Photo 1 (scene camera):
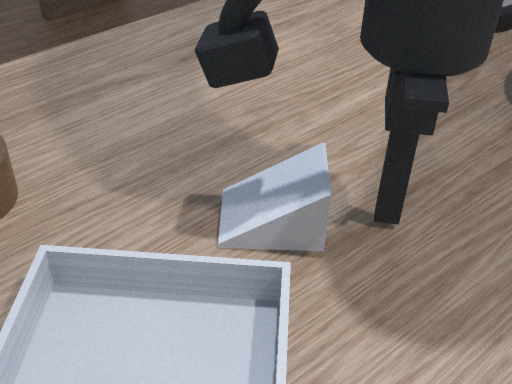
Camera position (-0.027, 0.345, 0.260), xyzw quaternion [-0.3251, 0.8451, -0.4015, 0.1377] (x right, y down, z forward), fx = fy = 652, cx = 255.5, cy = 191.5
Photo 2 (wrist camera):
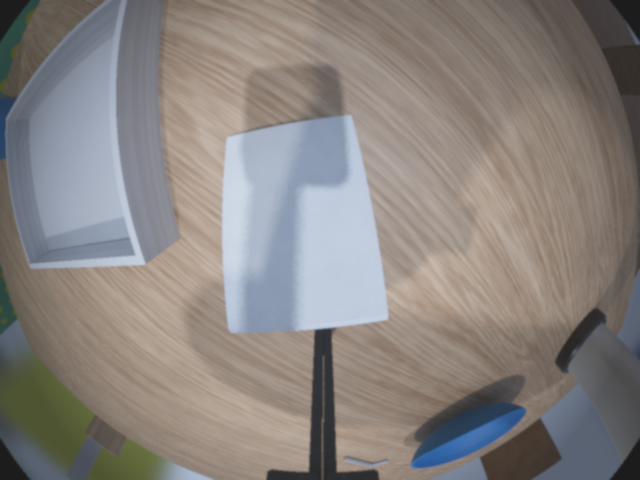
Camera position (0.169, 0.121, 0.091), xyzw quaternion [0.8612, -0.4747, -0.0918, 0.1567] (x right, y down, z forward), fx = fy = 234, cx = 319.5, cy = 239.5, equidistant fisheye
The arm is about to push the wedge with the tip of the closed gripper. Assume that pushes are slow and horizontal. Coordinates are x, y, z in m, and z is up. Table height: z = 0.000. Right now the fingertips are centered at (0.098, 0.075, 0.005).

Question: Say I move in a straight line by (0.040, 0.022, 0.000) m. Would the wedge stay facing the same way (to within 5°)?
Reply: No

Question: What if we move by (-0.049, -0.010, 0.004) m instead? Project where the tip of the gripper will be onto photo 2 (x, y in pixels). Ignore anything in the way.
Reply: (293, 390)

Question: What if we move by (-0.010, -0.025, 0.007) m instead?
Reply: (351, 370)
